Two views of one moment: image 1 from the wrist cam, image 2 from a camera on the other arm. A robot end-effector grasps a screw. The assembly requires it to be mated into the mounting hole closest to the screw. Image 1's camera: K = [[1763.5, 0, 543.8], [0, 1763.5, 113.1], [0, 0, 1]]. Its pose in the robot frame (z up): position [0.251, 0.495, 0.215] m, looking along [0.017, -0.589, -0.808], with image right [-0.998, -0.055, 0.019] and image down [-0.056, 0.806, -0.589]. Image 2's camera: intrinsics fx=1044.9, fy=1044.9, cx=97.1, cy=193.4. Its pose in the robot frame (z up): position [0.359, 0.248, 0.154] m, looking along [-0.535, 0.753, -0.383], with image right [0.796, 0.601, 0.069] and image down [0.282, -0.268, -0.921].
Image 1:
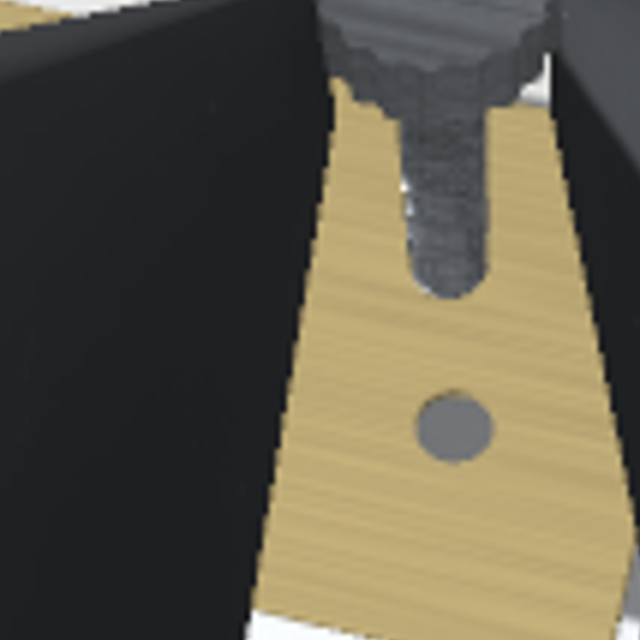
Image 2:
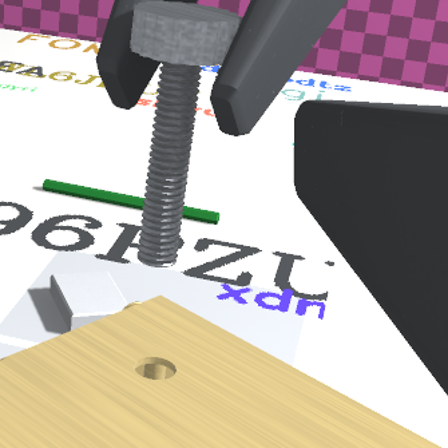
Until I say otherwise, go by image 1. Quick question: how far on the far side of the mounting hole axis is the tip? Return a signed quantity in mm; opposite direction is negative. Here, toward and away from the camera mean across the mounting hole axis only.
4.4
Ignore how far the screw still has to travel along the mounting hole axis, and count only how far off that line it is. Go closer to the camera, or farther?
Closer.
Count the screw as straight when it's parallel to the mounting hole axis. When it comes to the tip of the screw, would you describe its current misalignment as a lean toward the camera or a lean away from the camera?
Away
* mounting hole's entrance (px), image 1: [455, 425]
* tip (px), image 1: [449, 265]
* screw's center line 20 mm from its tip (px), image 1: [444, 160]
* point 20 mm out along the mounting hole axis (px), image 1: [450, 337]
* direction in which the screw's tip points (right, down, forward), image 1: [-0.02, 0.54, 0.84]
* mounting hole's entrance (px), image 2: [155, 368]
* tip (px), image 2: [156, 260]
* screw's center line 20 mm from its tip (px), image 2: [168, 162]
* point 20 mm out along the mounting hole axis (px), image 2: [164, 282]
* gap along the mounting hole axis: 26.6 mm
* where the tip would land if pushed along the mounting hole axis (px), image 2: [144, 377]
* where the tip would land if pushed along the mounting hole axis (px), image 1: [454, 389]
